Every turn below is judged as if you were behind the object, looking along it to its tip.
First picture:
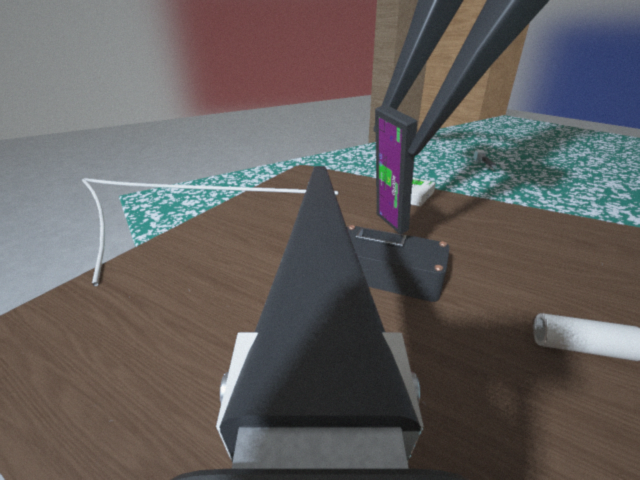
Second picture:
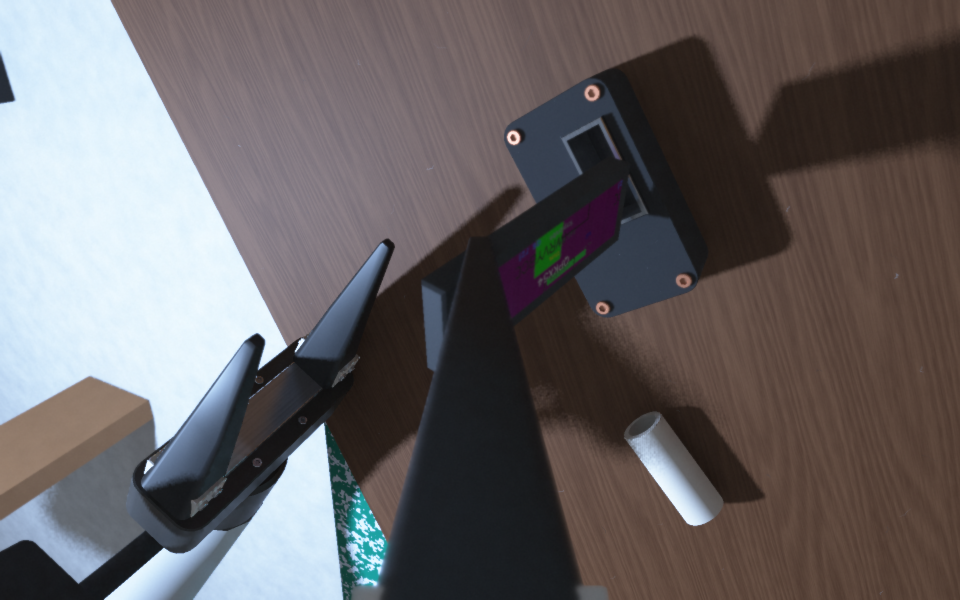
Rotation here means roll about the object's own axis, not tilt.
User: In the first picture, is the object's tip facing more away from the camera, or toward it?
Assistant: Away
